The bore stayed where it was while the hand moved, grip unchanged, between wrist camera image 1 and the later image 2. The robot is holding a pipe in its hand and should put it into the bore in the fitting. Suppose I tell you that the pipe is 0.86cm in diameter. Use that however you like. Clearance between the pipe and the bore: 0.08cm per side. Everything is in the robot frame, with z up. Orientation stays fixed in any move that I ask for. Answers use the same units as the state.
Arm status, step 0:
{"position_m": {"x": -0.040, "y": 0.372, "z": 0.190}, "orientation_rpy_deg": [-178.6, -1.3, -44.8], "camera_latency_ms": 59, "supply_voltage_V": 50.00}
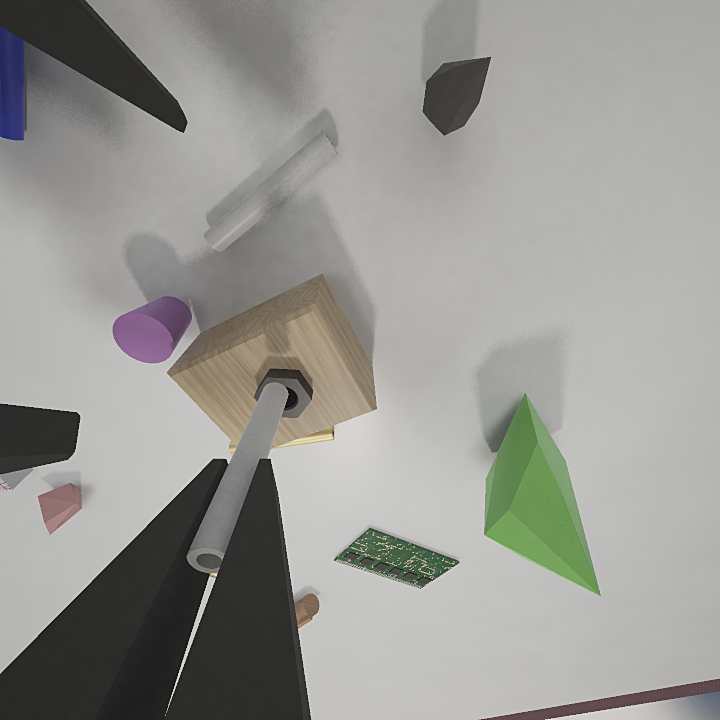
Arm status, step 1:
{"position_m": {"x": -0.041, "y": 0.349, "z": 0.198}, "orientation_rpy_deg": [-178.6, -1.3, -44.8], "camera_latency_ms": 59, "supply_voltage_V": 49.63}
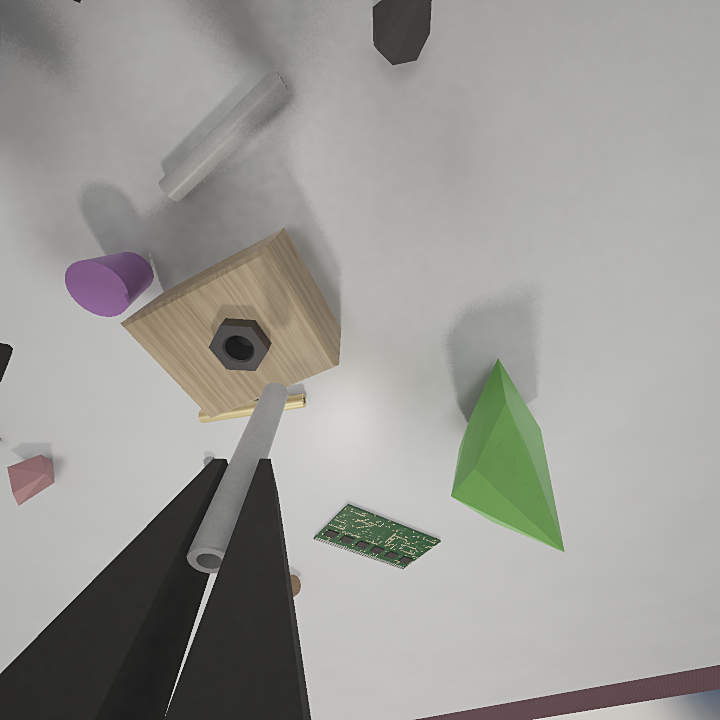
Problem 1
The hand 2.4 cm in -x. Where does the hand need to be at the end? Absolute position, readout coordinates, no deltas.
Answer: {"x": -0.065, "y": 0.349, "z": 0.198}

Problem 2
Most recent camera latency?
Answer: 59 ms
